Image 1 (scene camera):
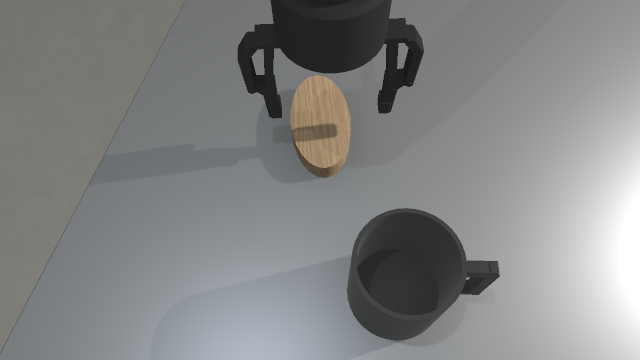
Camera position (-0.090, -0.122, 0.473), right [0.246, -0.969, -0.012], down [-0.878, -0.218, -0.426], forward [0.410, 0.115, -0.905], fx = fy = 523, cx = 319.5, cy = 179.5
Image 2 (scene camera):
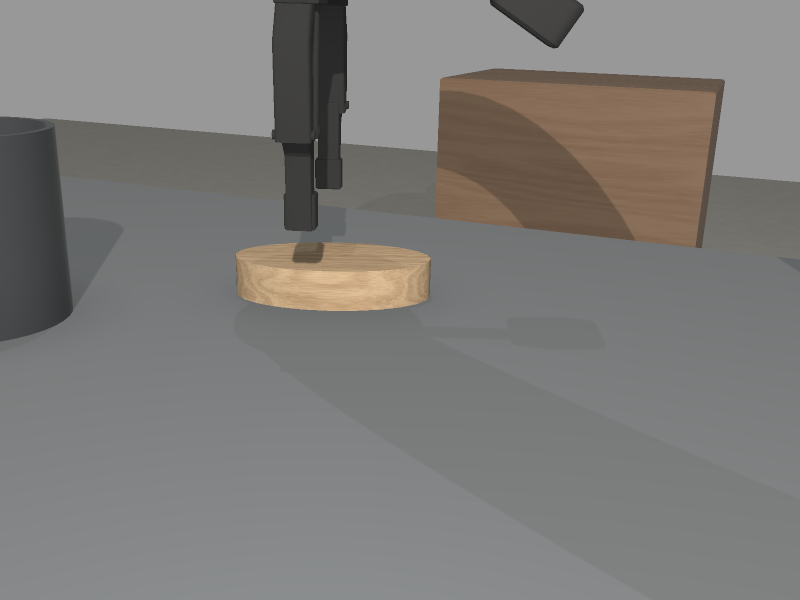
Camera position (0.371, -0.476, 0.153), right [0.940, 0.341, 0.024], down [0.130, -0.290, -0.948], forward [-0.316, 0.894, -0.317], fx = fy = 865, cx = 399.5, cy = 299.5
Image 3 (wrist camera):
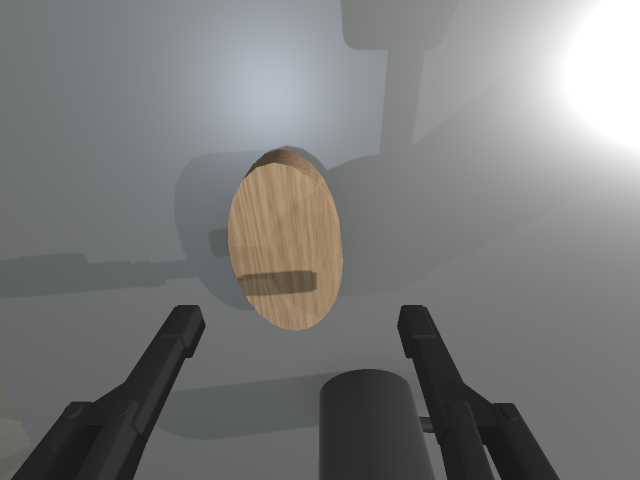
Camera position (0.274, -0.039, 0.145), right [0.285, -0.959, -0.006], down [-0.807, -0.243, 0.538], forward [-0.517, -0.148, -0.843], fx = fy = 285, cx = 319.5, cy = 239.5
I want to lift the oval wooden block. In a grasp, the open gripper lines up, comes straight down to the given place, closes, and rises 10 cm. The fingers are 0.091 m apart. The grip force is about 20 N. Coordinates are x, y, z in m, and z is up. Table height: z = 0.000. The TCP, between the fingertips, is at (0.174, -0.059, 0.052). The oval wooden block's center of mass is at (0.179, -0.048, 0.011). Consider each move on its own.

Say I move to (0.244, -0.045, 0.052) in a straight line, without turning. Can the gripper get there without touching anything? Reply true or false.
true

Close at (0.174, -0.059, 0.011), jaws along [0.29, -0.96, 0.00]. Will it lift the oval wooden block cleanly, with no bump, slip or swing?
Yes

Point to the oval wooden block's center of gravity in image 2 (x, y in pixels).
(333, 274)

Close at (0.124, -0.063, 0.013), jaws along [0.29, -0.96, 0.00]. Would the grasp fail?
Yes.

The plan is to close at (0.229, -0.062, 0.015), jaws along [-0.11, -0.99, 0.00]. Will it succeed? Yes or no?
No

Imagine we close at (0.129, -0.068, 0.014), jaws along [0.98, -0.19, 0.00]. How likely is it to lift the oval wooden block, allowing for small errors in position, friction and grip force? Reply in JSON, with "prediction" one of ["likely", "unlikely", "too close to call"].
{"prediction": "unlikely"}

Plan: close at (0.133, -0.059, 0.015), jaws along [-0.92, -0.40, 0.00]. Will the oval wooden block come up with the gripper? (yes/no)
no

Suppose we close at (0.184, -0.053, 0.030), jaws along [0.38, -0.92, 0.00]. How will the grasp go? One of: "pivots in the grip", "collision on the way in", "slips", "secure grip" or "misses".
misses

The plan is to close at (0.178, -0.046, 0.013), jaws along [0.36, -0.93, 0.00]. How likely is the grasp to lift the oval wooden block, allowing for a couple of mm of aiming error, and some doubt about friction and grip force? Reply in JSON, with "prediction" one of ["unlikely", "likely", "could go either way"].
{"prediction": "likely"}

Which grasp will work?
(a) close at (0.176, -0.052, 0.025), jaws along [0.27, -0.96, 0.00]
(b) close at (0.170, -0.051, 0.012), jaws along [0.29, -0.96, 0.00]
(b)

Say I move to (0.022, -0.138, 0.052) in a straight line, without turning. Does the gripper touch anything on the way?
Yes.

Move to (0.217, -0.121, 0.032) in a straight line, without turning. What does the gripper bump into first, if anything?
Nothing
